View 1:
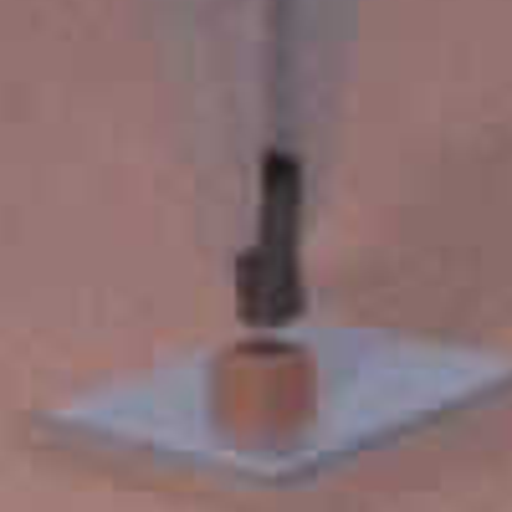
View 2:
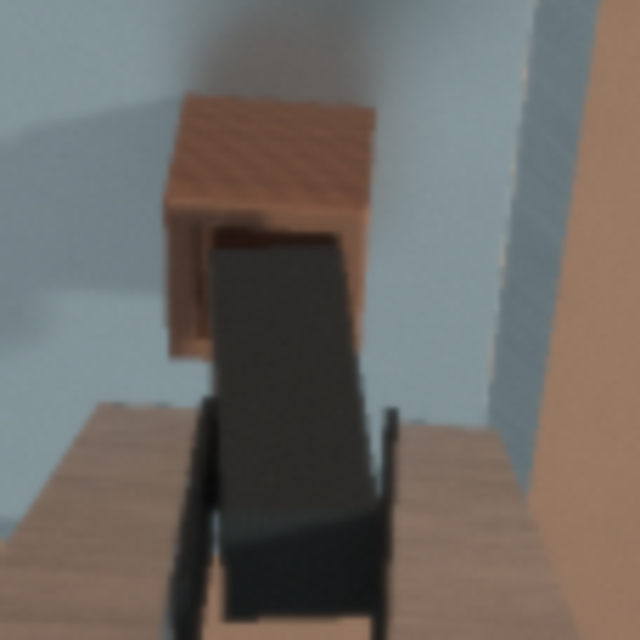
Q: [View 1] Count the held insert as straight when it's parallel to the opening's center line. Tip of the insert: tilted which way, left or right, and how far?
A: 5° to the right
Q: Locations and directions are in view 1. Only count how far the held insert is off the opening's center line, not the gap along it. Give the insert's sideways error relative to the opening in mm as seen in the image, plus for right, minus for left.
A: +2.4 mm
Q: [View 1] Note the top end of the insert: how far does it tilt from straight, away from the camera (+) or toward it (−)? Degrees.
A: -6°
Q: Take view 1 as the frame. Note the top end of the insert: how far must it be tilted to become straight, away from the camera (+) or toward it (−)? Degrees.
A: 6°
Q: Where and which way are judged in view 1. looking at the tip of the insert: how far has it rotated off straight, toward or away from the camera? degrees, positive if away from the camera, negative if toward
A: +6°
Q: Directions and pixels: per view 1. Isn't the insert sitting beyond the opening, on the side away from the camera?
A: No
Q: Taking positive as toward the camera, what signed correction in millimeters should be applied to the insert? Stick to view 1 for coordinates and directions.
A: -3.7 mm
